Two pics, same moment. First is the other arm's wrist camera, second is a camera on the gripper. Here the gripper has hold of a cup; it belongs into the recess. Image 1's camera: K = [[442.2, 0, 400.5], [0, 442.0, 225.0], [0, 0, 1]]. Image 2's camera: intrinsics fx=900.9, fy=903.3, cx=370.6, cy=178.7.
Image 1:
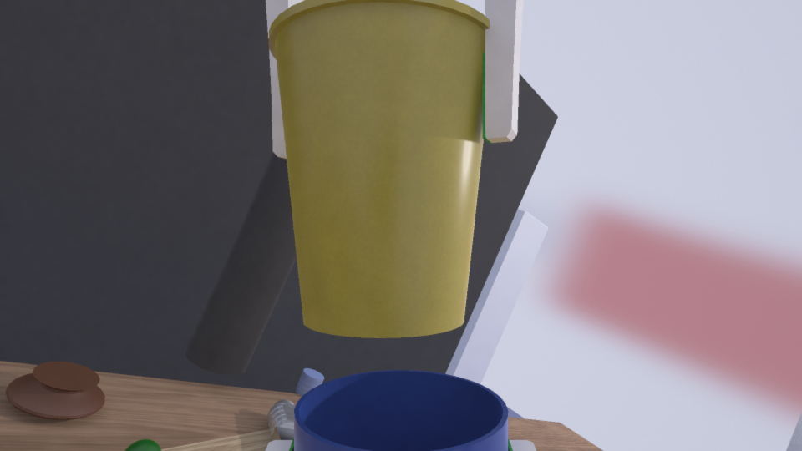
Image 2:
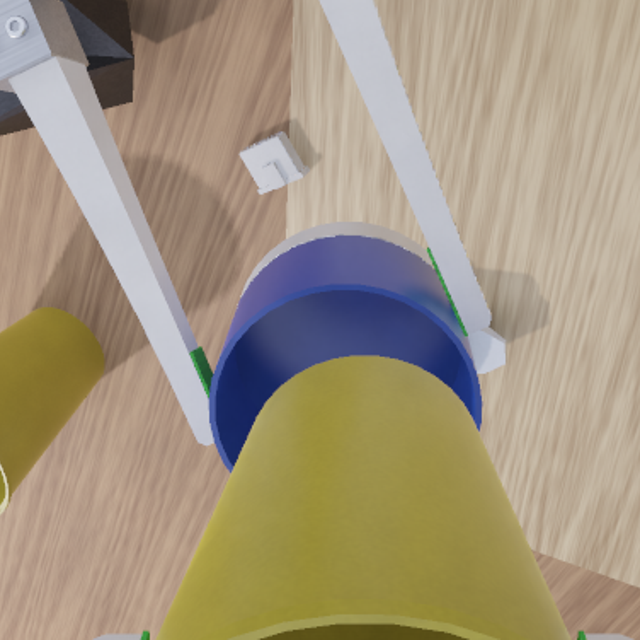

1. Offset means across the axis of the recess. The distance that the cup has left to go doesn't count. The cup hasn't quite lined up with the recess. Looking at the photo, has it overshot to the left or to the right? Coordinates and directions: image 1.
It has overshot to the left.
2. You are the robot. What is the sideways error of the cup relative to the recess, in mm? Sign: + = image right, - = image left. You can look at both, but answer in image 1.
-4.5 mm
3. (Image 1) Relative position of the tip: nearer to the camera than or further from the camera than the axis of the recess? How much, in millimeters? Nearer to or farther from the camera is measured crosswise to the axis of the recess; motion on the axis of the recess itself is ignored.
0.5 mm nearer
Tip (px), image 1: (384, 318)
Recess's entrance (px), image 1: (401, 402)
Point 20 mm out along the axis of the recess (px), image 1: (401, 327)
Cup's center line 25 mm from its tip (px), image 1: (384, 224)
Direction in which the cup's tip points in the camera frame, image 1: [0.00, 1.00, -0.01]
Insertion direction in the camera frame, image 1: [0.00, 1.00, -0.01]
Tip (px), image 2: (364, 463)
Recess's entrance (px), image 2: (345, 412)
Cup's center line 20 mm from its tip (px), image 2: (364, 535)
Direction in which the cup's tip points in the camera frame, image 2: [-0.01, -0.26, 0.97]
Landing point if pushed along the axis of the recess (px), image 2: (364, 401)
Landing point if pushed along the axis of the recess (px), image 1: (383, 403)
